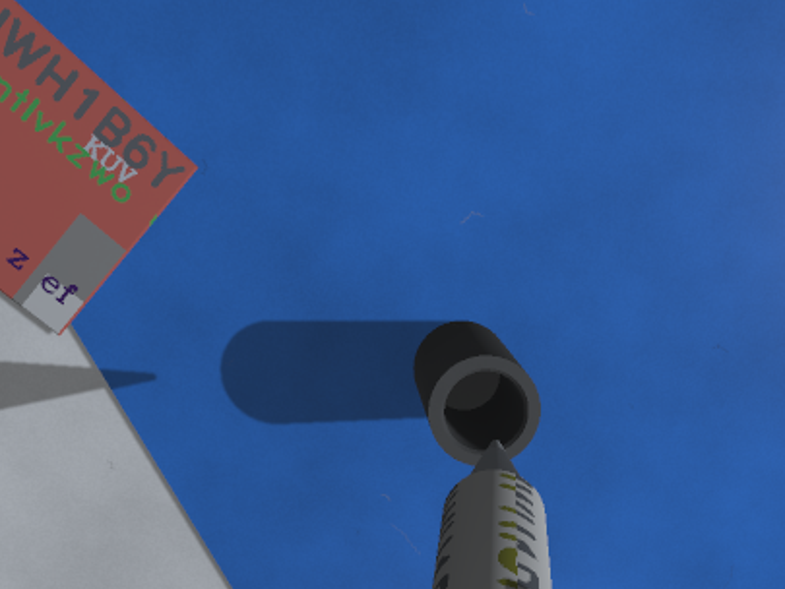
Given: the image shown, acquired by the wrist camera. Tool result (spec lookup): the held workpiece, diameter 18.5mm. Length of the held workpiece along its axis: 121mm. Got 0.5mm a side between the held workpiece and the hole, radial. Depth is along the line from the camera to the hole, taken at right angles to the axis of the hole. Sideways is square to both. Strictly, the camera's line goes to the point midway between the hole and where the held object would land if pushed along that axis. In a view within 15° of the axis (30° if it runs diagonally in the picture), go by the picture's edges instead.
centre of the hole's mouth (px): [485, 412]
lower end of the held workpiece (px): [495, 443]
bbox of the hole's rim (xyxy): [444, 372, 525, 451]
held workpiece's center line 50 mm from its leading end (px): [493, 547]
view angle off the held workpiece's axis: 20 degrees
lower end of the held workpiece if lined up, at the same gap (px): [501, 442]
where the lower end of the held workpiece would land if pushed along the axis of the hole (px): [479, 413]
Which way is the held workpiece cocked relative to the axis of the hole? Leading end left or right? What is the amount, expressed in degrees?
right, 10 degrees
